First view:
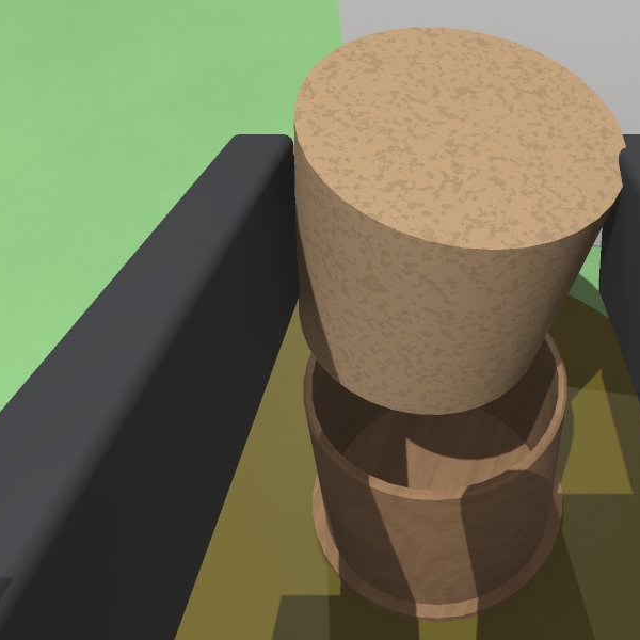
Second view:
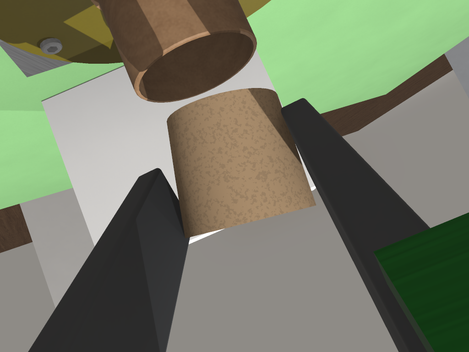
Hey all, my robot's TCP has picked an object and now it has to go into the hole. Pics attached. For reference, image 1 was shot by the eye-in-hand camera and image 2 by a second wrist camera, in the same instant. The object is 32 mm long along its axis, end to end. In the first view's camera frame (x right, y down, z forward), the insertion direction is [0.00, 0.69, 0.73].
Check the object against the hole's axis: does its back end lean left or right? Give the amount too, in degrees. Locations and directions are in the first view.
right, 10 deg
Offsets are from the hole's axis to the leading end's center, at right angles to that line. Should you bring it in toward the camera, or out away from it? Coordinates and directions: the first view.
In toward the camera
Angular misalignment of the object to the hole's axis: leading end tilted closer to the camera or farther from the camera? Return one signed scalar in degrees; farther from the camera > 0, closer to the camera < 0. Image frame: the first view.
0
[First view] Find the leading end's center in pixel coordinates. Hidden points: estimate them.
x=421, y=311
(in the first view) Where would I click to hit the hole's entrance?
x=435, y=378
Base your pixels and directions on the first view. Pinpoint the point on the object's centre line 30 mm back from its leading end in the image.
x=461, y=137
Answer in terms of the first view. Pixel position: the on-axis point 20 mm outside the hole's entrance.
x=433, y=285
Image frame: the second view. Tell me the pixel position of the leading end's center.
x=222, y=110
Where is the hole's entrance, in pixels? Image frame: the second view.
x=197, y=70
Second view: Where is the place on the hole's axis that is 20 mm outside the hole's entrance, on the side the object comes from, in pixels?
x=225, y=133
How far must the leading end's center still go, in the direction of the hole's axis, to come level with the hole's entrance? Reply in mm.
13.4 mm
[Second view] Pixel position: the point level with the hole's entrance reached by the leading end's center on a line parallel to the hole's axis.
x=204, y=68
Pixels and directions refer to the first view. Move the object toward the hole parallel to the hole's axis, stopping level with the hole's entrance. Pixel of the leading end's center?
x=423, y=371
